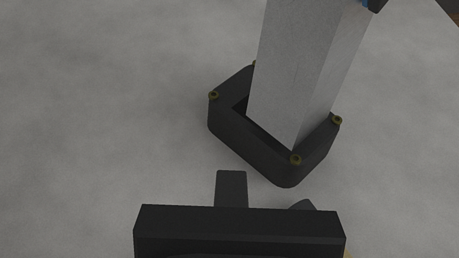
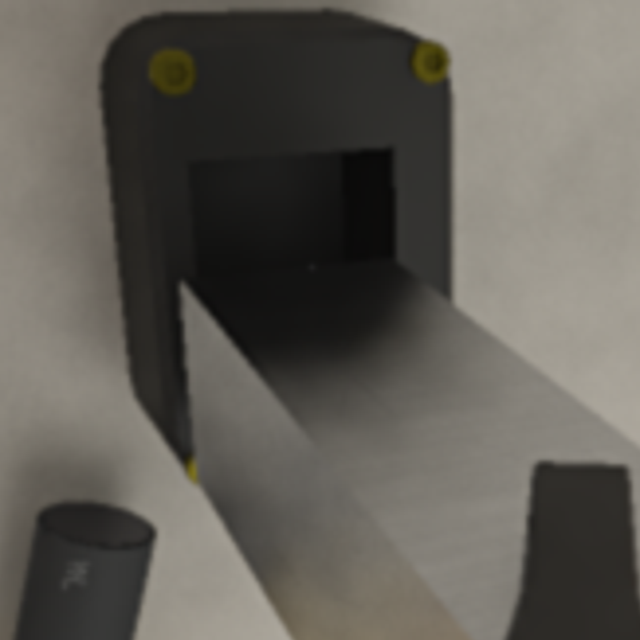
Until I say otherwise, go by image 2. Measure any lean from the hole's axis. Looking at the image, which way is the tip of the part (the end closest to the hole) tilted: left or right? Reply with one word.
right

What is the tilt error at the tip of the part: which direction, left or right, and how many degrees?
Right, 1.6°

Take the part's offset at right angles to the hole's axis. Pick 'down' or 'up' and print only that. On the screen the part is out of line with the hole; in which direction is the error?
down

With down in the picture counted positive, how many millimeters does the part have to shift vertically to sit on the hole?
-15.0 mm

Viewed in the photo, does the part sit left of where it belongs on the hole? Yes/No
Yes

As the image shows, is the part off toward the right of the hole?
No
